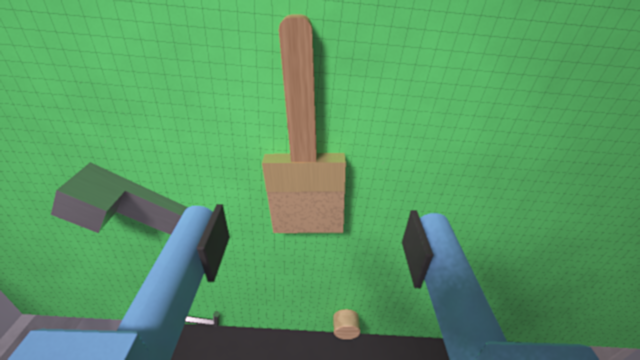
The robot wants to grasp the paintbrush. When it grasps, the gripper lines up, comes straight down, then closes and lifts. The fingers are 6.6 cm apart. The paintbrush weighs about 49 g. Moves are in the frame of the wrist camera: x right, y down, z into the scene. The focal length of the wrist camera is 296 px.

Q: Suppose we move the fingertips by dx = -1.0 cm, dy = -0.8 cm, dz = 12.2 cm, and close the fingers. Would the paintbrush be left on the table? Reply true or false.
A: false

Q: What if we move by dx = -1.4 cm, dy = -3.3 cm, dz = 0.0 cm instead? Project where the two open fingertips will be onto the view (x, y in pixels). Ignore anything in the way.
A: [188, 131] and [366, 137]

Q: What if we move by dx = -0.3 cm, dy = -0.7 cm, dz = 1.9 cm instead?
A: [232, 198] and [384, 203]

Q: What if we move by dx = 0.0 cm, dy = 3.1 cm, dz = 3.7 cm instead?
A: [250, 273] and [384, 277]

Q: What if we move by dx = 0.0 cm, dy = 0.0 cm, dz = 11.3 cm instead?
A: [274, 200] and [362, 202]
